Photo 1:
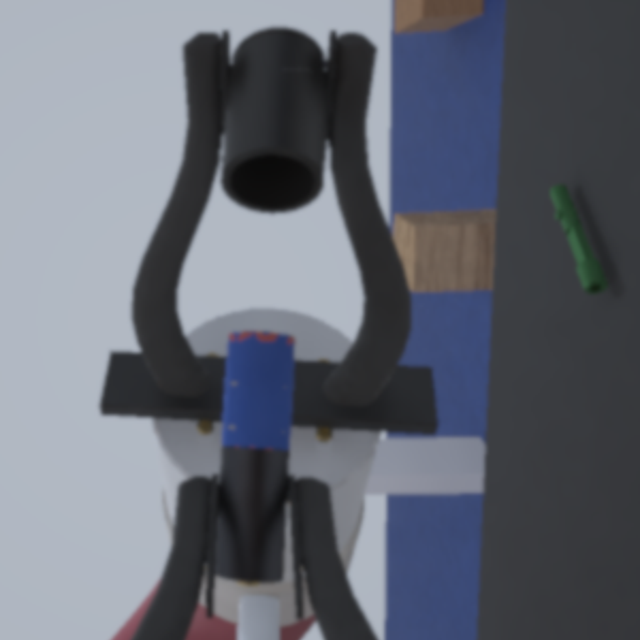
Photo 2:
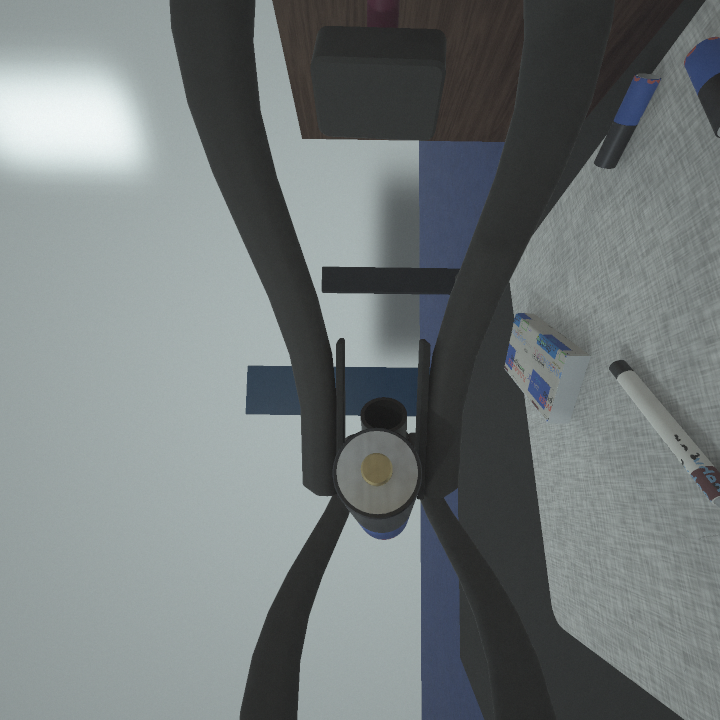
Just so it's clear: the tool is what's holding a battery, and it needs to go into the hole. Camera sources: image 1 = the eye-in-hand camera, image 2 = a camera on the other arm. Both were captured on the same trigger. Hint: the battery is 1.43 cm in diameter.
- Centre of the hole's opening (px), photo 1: (271, 182)
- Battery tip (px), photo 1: (261, 335)
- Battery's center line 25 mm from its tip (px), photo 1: (255, 453)
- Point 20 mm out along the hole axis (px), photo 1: (266, 282)
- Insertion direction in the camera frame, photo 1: [0.09, -0.88, 0.48]
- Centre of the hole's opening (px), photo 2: (383, 414)
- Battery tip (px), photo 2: (383, 511)
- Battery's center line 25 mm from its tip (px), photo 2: (380, 496)
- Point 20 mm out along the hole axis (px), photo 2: (382, 376)
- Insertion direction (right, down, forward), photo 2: [0.07, 0.76, 0.65]
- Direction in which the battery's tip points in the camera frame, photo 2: [0.08, 0.49, 0.87]
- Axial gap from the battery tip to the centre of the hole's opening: 7.7 mm
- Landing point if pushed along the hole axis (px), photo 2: (383, 524)
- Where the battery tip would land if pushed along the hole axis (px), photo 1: (263, 304)
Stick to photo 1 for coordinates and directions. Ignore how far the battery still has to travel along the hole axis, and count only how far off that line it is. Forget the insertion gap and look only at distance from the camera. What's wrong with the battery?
Too far from the camera.
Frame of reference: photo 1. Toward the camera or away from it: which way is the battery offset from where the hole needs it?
Away
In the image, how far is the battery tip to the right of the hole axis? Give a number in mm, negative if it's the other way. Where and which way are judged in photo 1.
-0.4
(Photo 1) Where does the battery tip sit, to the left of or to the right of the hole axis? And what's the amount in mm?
0.4 mm left
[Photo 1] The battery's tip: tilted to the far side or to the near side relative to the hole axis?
Near side
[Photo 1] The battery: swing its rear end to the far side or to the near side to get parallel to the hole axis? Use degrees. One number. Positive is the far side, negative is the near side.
-20
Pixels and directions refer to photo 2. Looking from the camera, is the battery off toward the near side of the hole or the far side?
Near side
